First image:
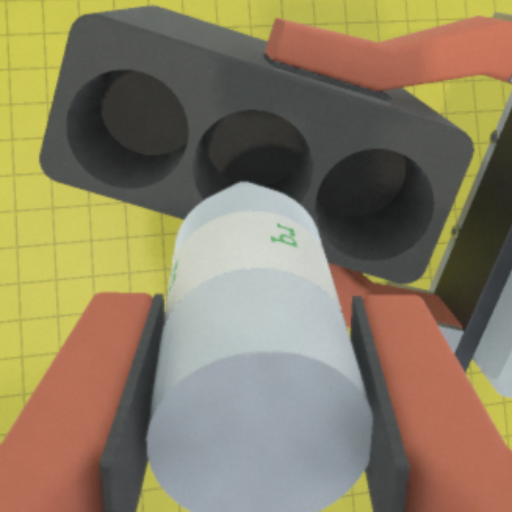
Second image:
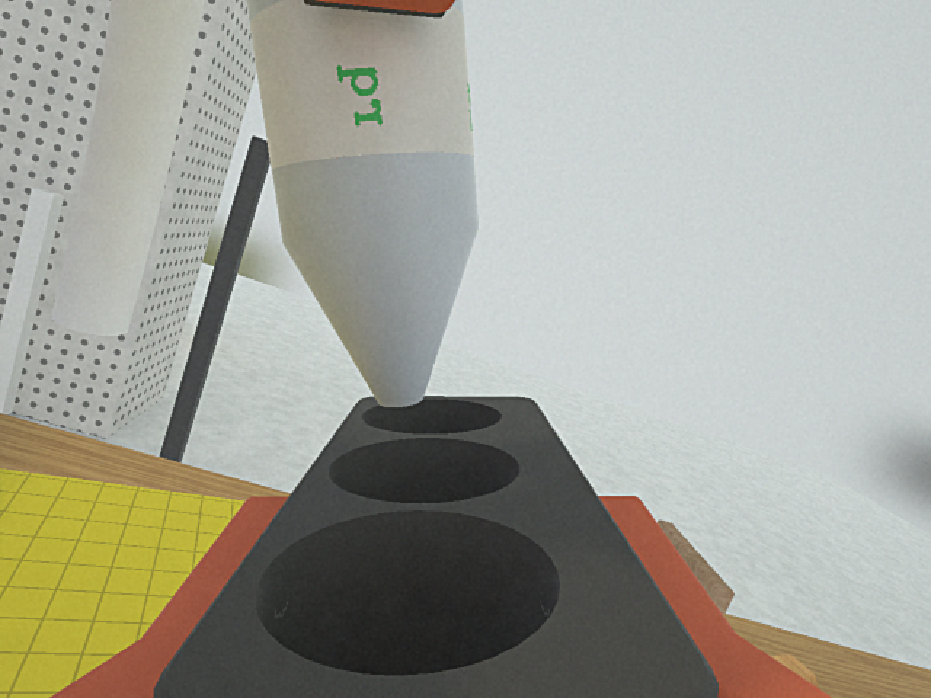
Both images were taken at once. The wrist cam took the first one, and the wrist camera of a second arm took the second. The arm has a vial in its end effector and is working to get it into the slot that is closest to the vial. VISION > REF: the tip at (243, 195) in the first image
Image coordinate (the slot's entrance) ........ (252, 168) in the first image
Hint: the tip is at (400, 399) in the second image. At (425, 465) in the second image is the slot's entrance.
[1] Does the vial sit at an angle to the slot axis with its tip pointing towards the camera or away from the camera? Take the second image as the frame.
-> Away
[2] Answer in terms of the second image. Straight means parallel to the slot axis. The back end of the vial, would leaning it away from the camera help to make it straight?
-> Yes
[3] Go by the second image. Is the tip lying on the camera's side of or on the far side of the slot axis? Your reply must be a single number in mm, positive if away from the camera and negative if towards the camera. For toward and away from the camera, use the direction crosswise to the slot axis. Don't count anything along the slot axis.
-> 1.0
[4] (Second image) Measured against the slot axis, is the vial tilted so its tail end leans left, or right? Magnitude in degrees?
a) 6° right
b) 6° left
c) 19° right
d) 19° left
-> b
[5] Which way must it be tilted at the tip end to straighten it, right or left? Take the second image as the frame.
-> left
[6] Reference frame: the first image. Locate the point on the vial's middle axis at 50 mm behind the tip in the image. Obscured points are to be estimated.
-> (254, 339)
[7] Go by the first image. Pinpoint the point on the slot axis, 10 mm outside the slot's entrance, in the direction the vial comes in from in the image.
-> (252, 181)
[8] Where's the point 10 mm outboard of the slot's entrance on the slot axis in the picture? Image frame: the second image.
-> (425, 402)
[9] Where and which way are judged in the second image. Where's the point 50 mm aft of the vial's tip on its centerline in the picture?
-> (362, 47)
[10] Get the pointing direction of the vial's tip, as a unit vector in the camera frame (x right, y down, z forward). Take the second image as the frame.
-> [0.08, 0.97, 0.22]
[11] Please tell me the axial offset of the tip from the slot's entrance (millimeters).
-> 10.2 mm
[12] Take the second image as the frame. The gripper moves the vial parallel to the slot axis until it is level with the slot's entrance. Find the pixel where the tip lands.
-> (401, 463)
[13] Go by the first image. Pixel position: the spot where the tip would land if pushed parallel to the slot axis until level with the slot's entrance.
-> (245, 182)
